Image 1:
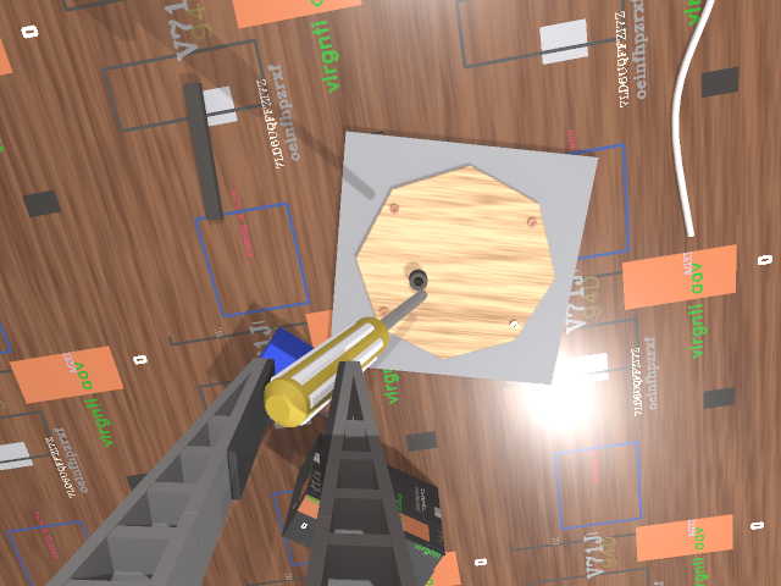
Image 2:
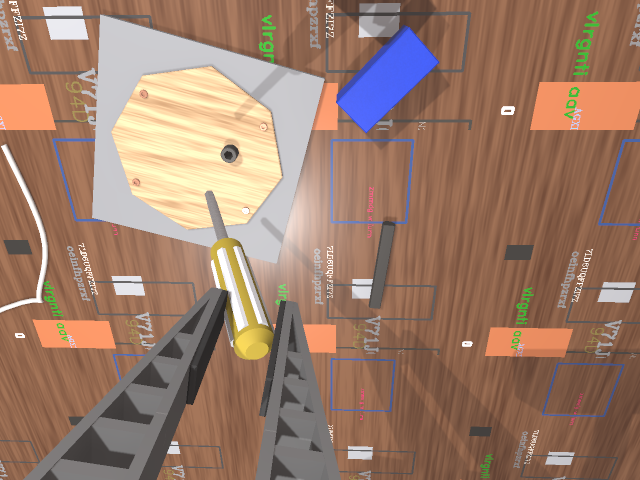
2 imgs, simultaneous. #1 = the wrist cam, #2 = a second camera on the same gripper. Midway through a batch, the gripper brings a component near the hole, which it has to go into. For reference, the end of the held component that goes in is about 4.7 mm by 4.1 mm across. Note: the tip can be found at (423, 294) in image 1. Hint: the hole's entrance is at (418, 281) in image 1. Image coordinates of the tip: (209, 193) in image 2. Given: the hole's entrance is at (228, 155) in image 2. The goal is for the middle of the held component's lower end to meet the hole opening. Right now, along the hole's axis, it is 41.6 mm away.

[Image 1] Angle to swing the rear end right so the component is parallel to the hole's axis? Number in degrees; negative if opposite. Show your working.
Tip at (423, 294)
50 mm back along its center line: (375, 331)
If it were straight, that would be at (429, 340)
The difference has a component of 52.7 px left
At about 2.92 px/mm, that's 52.7 / 2.92 = 18.0 mm
Its rear end leans asin(18.0 / 50) = 21° that way, so its tip points right
Answer: 21
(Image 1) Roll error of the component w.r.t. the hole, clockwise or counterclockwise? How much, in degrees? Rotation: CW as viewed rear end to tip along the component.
Unclear from this view: somewhere between 5° clockwise and 25° counterclockwise. I'd look again from closer, or from another side.
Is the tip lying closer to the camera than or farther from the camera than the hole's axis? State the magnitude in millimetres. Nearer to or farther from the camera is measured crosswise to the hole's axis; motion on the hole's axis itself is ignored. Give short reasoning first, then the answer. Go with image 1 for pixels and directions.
Image 1: tip at (423, 294), hole at (418, 281)
Image 2: tip at (209, 193), hole at (228, 155)
Let g be the gap along the axis, d the offset away from image 1's camera, and s the offset to the right in image 1
s ≈ 1.2 mm
In image 1 it looks 5.6 mm out along the axis: 0.29 g + 0.96 d - 0.01 s = 5.6
In image 2 it looks 21.2 mm out along the axis: 0.37 g - 0.74 d + 0.56 s = 21.2
Solving: g = 41.9 mm, d = -6.8 mm
Answer: Closer, 6.8 mm
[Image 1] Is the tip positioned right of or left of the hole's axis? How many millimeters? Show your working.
Tip at (423, 294), hole at (418, 281)
Gap along the axis ≈ 41.6 mm
Pushed straight in, it lands at (419, 268)
Its miss has a component of 2.5 px right
Scale that way ≈ 2.02 px/mm
Offset = 2.5 / 2.02 = 1.2 mm
Answer: Right, 1.2 mm
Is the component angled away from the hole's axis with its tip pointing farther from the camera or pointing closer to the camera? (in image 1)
Farther
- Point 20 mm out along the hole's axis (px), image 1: (420, 294)
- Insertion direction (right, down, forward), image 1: [0.01, -0.31, 0.95]
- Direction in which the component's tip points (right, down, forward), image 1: [0.38, -0.26, 0.89]
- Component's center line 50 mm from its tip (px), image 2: (225, 247)
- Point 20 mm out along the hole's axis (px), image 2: (220, 166)
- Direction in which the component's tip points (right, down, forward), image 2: [-0.32, -0.52, 0.79]
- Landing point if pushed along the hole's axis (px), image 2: (227, 166)
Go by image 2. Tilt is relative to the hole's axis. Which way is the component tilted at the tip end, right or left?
Left
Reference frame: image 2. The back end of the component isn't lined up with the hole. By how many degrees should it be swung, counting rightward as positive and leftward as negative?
-21°
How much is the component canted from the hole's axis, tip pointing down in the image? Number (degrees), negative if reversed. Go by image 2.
-5
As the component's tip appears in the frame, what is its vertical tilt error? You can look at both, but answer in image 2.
Tip tilted up
